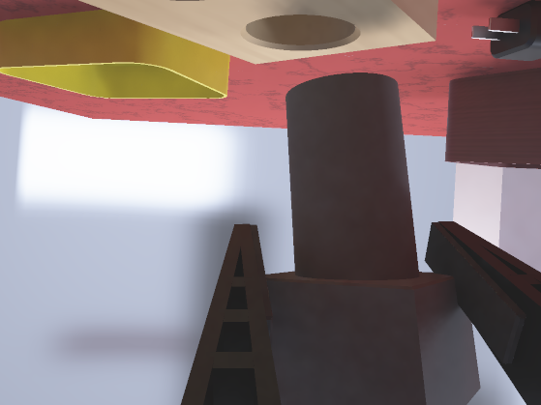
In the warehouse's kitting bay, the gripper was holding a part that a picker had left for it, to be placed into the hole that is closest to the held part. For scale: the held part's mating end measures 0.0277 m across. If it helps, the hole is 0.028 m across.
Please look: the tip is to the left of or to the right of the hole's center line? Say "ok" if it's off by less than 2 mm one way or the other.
right
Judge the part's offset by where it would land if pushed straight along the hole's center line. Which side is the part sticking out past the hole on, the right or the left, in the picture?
right
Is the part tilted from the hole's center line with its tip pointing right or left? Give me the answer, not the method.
left
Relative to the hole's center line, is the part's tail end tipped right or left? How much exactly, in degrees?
7 deg right
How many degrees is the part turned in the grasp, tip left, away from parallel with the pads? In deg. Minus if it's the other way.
0
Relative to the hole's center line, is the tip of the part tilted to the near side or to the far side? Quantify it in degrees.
9 deg to the far side
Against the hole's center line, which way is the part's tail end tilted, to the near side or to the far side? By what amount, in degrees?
9 deg to the near side
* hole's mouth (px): (298, 35)
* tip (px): (339, 93)
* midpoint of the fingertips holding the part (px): (341, 242)
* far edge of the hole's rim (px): (300, 49)
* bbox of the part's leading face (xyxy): [285, 72, 397, 109]
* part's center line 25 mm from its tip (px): (347, 189)
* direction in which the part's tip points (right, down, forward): [-0.01, -0.98, 0.21]
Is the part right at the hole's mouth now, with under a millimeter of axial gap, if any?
no
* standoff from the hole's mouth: 14.7 mm
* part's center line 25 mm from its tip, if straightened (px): (333, 189)
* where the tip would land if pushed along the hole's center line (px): (343, 37)
